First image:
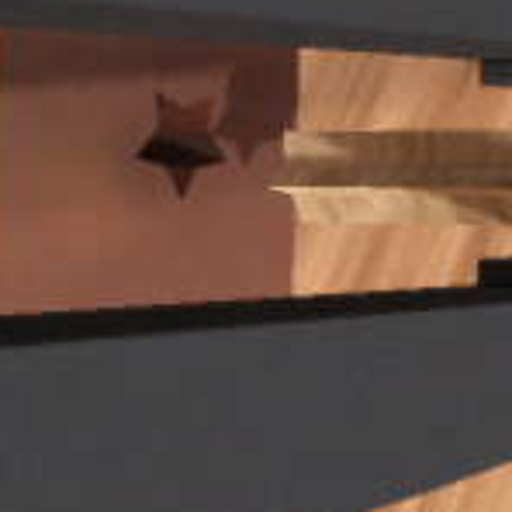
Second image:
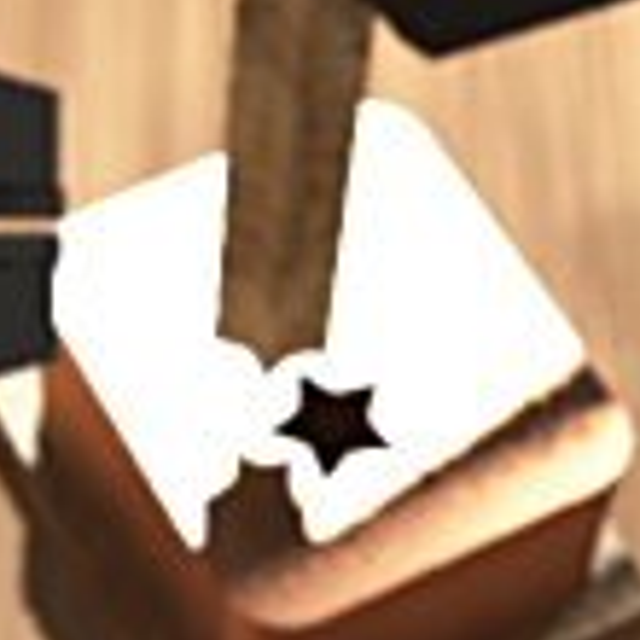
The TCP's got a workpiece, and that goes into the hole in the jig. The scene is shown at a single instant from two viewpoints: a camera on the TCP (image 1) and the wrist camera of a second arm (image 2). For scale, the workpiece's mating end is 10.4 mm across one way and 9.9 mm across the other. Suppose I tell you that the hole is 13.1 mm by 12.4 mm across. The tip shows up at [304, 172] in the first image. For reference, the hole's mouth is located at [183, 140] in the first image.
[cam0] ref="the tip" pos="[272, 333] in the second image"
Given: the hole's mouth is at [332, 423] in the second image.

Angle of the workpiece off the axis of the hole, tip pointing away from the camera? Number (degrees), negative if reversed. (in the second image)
0
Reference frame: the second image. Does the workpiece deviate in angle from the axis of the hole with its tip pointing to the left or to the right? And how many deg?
0°
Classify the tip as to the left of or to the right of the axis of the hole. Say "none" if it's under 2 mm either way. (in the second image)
Left
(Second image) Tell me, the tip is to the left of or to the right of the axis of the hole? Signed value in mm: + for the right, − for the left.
-6
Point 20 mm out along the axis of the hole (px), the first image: [308, 139]
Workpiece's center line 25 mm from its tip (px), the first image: [473, 173]
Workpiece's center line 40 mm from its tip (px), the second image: [302, 45]
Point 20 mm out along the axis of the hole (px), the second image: [349, 301]
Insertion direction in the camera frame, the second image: [-0.01, 0.60, 0.80]
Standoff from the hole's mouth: 14 mm
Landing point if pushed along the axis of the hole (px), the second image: [263, 416]
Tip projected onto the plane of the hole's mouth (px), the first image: [218, 172]
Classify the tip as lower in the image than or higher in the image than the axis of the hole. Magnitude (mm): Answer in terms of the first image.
Lower, 4 mm
